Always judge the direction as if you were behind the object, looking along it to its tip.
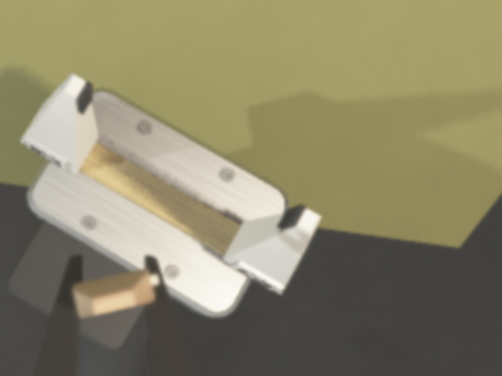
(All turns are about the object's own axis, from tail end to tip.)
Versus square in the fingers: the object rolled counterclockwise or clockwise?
counterclockwise
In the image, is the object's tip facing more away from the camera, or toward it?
away
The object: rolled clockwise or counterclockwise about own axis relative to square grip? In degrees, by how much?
counterclockwise, 13 deg
